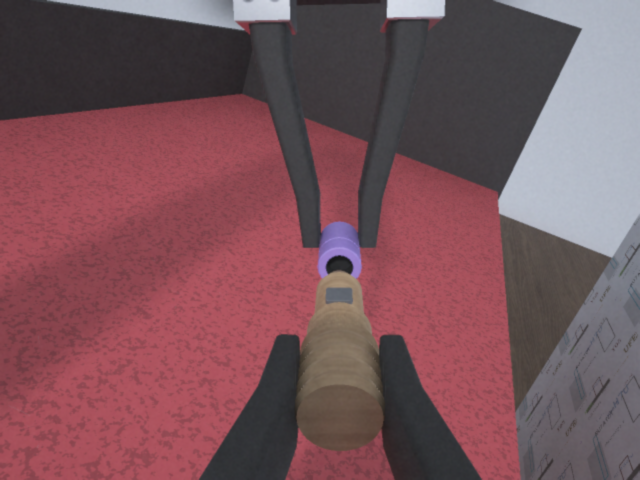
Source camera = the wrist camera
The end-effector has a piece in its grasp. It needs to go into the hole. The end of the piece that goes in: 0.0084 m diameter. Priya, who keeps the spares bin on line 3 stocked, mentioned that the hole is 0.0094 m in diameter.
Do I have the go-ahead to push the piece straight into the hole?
Yes. It's lined up and straight, so push it straight in.
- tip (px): (338, 281)
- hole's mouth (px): (339, 267)
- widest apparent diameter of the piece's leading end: 25 px
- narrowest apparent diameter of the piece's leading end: 22 px
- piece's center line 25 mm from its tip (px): (339, 325)
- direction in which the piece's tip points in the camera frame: [0.03, -0.40, 0.91]
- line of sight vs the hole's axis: 27 degrees
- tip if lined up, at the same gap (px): (339, 281)
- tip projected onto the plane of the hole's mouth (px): (338, 267)
